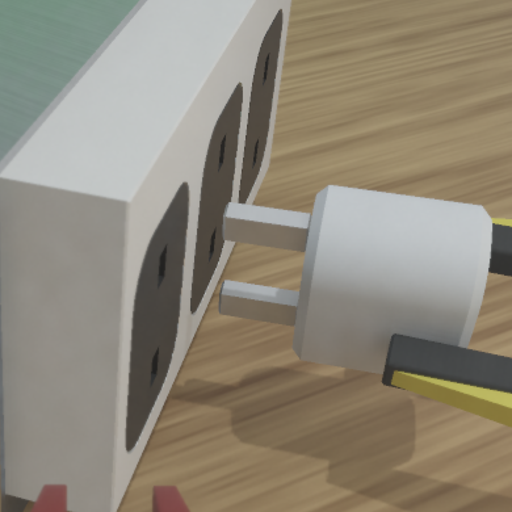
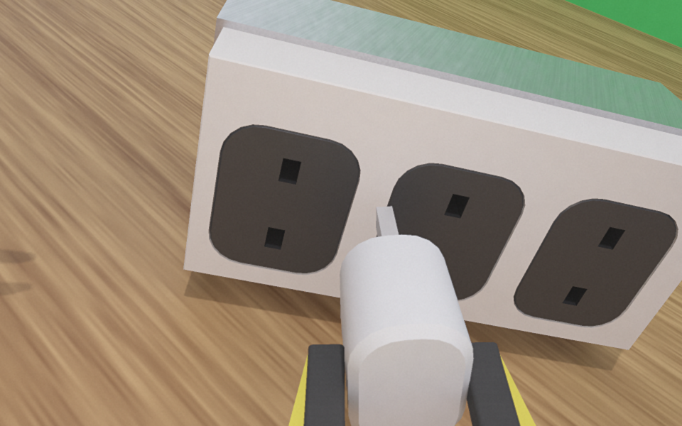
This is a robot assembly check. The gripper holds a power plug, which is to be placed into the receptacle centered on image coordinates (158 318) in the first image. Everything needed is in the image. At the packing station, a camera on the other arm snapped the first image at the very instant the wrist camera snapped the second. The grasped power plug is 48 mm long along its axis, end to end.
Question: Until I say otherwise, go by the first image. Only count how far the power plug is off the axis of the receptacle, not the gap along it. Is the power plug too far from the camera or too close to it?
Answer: Too far from the camera, by 25 mm.
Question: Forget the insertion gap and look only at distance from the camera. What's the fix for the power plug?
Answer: Move it toward the camera.
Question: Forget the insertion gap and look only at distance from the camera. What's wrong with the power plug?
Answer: Too far from the camera.
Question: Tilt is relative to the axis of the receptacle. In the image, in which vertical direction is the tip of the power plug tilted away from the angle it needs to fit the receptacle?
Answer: Down
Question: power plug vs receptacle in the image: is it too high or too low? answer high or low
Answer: high
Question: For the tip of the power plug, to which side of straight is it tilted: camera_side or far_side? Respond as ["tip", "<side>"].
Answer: ["tip", "camera_side"]
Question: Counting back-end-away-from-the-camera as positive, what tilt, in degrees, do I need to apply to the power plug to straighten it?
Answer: -2 degrees
